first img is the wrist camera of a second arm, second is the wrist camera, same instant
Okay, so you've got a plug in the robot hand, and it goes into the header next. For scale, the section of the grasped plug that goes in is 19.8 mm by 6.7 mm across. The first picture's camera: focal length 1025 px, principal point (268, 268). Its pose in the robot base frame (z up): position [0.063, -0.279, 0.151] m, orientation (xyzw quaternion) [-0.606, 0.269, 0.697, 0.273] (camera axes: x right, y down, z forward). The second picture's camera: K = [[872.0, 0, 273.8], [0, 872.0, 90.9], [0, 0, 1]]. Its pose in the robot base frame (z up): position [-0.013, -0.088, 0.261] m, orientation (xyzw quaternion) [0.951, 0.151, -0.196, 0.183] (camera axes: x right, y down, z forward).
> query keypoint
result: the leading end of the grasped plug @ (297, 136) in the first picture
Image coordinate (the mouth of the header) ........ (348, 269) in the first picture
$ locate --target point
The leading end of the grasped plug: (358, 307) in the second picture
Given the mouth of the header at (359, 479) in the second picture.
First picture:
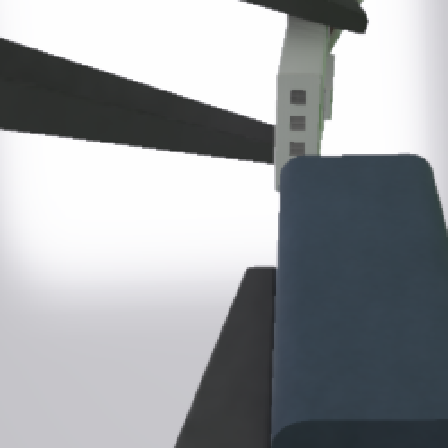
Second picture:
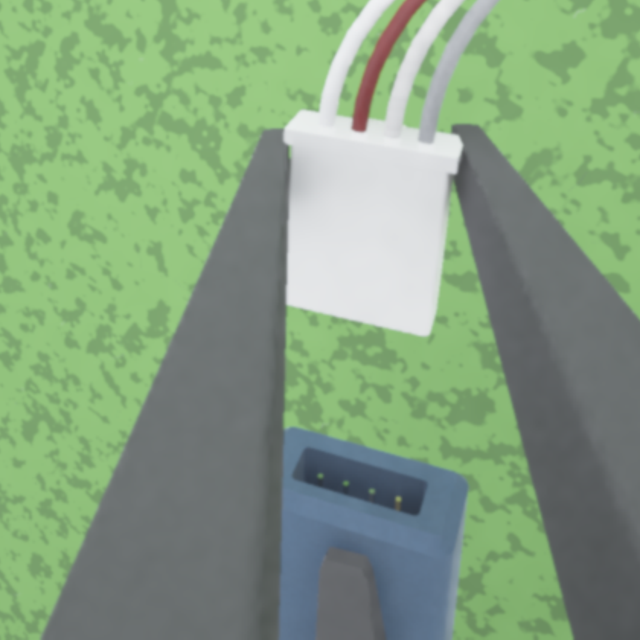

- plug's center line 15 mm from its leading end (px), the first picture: (303, 93)
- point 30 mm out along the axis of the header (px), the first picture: (339, 156)
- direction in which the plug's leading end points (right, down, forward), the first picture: [-0.08, 0.56, -0.82]
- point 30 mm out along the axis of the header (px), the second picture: (366, 320)
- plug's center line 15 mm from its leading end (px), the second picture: (368, 206)
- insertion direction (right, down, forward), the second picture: [0.00, 0.93, 0.38]
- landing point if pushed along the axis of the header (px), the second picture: (350, 510)
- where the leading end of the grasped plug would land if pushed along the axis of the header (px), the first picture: (297, 267)

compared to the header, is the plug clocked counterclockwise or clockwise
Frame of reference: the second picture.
counterclockwise

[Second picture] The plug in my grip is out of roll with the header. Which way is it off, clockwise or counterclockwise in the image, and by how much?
Counterclockwise, by 3°.

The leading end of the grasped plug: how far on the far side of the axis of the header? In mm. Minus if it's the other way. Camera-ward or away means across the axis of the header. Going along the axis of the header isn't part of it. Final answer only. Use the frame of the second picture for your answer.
-5.9

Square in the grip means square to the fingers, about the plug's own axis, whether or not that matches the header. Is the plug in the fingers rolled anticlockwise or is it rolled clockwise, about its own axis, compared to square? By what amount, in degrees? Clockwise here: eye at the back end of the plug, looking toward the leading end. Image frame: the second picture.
16 deg clockwise

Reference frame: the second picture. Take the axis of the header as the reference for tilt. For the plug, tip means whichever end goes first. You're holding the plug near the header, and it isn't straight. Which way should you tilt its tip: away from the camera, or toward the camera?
away

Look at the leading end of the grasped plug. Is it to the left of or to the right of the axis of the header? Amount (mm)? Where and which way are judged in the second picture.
1.2 mm left
